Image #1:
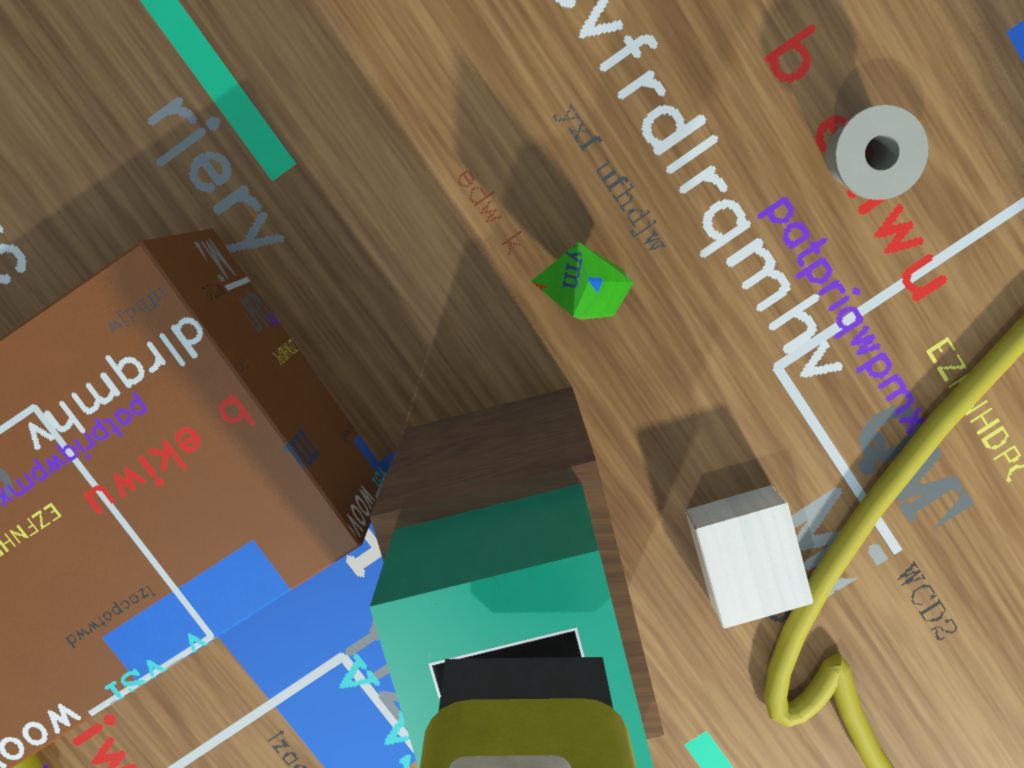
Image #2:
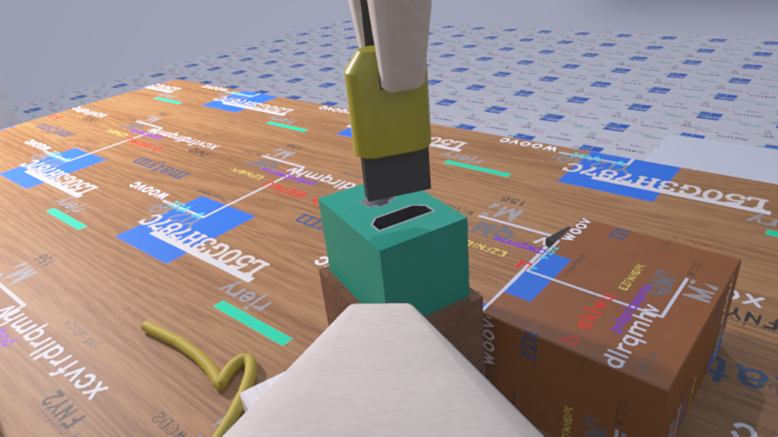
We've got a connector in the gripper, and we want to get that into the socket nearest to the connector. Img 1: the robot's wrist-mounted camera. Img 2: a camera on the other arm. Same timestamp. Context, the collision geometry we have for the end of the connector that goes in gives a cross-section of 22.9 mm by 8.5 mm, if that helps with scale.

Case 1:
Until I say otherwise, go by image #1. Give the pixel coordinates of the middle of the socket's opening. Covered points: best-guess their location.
(510, 673)

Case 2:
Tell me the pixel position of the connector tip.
(524, 683)

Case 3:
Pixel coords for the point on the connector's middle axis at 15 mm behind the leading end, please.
(526, 739)

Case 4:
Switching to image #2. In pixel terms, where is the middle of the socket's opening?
(400, 216)

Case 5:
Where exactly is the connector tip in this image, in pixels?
(396, 190)

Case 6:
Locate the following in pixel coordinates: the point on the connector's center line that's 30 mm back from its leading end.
(389, 109)

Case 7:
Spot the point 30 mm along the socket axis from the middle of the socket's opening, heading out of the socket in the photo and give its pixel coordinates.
(394, 140)

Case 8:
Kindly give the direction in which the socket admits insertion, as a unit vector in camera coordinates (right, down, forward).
[0.09, 0.88, 0.47]

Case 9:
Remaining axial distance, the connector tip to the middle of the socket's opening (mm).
13.2 mm

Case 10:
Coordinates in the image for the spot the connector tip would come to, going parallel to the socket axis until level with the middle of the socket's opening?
(399, 223)

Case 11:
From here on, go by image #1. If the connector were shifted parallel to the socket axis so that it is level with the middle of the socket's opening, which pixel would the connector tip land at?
(522, 643)

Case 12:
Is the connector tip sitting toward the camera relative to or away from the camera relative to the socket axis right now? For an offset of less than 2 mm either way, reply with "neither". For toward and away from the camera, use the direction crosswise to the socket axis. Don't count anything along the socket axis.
Toward

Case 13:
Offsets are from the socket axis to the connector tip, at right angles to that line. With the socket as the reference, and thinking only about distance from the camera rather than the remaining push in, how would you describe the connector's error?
Closer to the camera than the target

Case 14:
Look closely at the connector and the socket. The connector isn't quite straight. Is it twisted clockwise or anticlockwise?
clockwise

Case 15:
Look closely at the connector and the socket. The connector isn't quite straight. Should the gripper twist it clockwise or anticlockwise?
anticlockwise

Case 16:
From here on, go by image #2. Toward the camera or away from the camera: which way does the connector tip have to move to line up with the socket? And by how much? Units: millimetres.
Away, 5.5 mm

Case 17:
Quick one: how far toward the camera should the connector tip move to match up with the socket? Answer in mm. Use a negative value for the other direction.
-5.5
